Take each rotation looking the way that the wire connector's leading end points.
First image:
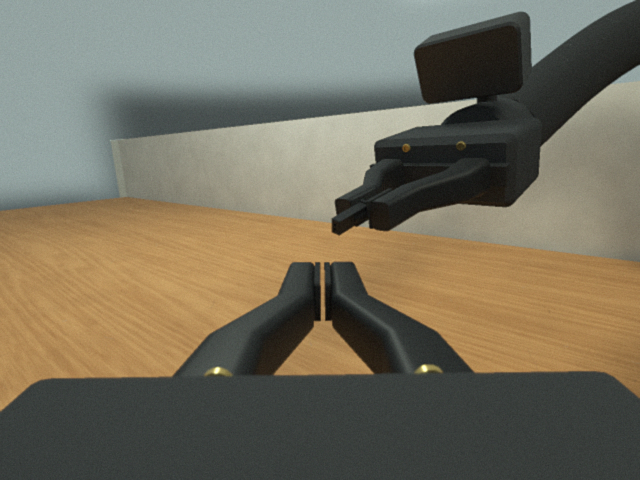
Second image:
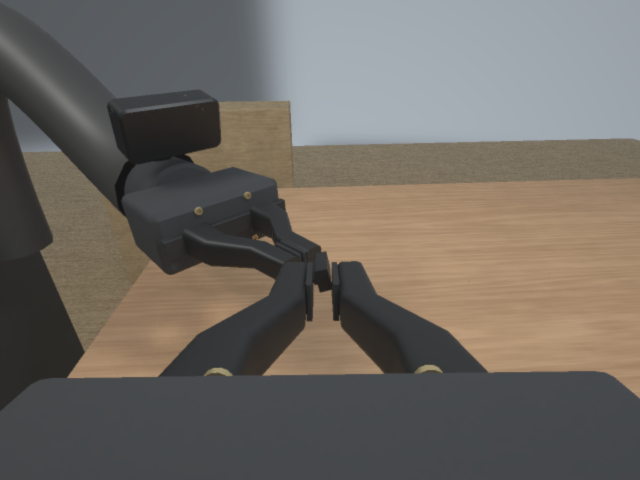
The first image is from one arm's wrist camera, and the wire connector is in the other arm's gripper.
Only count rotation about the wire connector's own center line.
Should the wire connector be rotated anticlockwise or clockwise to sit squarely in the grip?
Clockwise

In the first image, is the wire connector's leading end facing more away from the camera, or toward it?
Toward
